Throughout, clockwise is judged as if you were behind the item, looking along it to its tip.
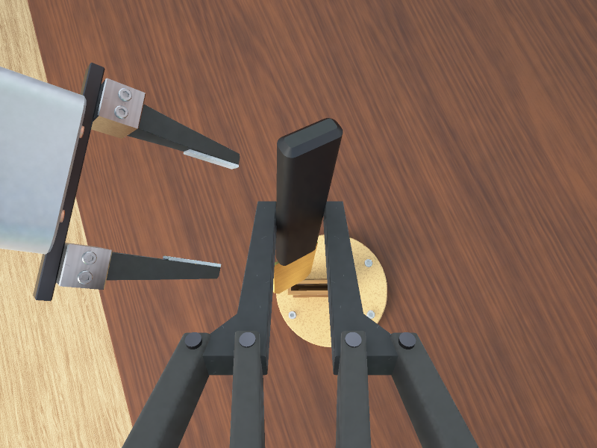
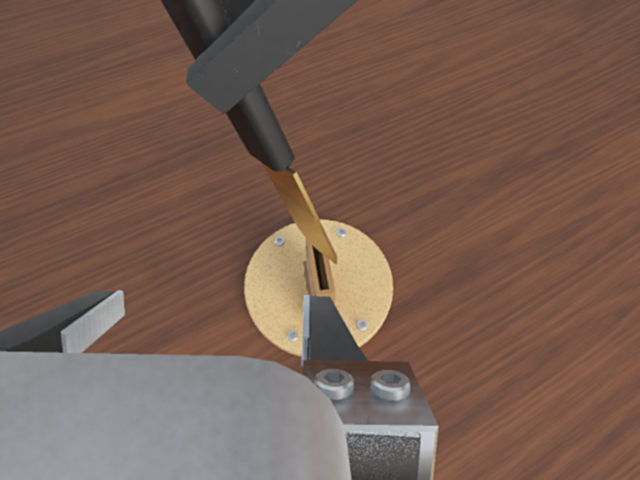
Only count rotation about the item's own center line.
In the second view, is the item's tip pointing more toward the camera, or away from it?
away

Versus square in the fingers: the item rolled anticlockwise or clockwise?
anticlockwise

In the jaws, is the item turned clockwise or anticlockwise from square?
anticlockwise
